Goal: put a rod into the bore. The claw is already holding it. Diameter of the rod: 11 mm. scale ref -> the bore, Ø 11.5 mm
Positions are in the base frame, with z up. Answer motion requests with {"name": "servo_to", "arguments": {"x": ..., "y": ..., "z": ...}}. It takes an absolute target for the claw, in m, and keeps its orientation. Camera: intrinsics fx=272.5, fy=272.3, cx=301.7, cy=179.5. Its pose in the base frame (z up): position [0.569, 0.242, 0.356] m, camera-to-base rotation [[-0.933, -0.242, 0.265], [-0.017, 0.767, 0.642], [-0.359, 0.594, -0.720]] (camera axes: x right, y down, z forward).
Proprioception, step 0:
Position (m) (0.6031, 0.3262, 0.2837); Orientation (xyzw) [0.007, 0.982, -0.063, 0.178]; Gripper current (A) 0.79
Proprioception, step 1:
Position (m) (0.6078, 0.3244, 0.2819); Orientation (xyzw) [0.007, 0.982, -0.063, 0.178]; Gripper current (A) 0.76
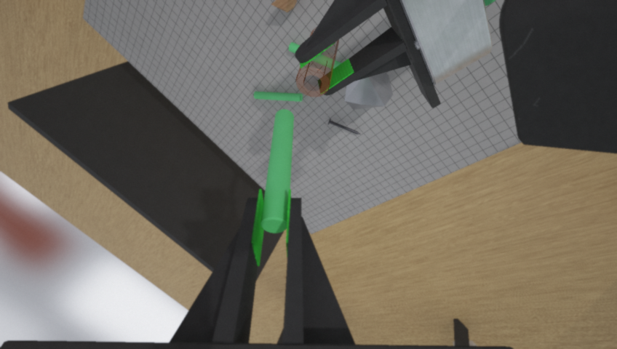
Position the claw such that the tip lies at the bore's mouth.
{"name": "servo_to", "arguments": {"x": 0.5990, "y": 0.3112, "z": 0.2590}}
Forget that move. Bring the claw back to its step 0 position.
{"name": "servo_to", "arguments": {"x": 0.6031, "y": 0.3262, "z": 0.2837}}
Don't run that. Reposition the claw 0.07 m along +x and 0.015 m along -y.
{"name": "servo_to", "arguments": {"x": 0.6778, "y": 0.3094, "z": 0.2819}}
